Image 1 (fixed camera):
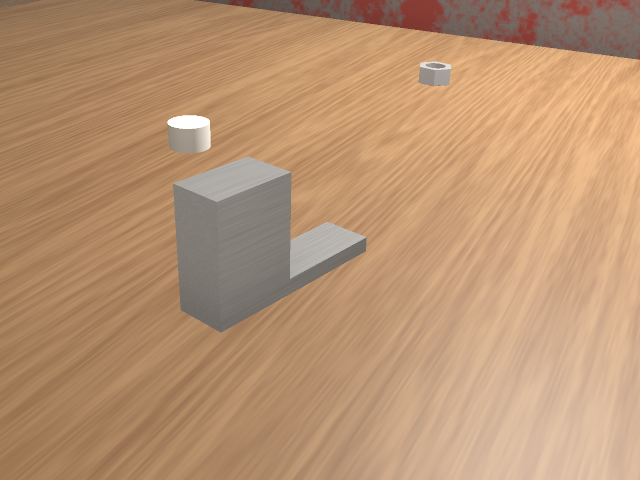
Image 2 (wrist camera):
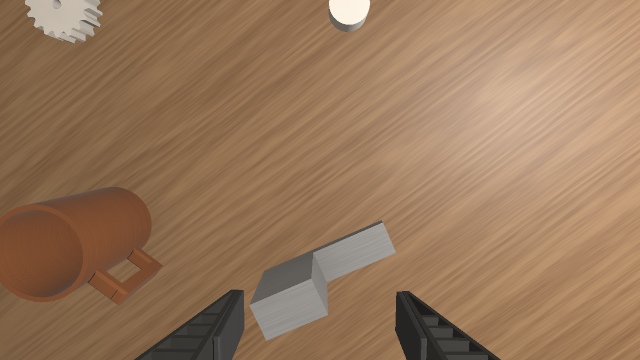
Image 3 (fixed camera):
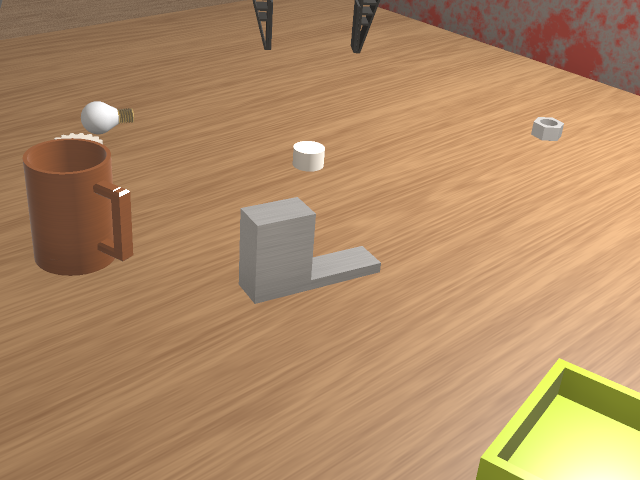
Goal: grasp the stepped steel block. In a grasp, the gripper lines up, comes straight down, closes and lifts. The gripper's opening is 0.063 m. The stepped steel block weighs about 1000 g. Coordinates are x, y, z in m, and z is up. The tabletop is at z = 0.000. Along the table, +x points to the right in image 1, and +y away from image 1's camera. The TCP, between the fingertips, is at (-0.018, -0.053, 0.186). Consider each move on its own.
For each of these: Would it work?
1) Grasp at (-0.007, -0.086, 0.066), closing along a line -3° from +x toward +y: No
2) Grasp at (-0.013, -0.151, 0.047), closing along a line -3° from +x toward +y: No
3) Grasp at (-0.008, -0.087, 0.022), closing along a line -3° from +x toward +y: No
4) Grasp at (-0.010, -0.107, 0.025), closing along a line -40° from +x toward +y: Yes
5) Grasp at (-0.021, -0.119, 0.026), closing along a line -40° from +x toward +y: Yes
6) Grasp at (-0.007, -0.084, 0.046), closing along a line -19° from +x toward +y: No
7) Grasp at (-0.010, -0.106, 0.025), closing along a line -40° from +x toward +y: Yes
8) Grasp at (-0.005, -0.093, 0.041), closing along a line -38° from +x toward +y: Yes
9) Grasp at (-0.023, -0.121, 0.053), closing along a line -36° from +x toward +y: Yes
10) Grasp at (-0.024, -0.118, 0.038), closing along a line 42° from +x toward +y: No
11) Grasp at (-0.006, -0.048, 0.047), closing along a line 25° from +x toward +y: No
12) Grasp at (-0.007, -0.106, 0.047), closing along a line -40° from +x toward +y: Yes
